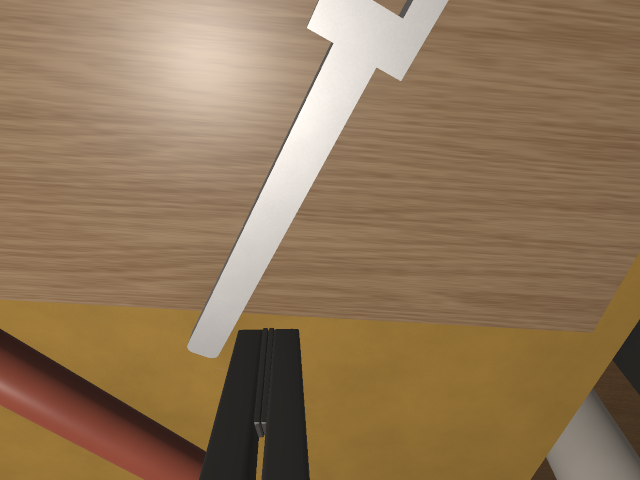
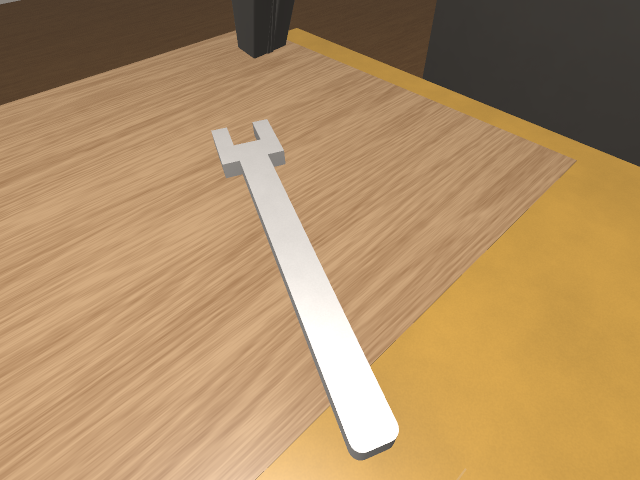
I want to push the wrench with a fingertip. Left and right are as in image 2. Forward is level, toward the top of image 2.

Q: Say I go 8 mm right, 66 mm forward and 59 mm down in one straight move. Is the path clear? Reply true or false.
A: true
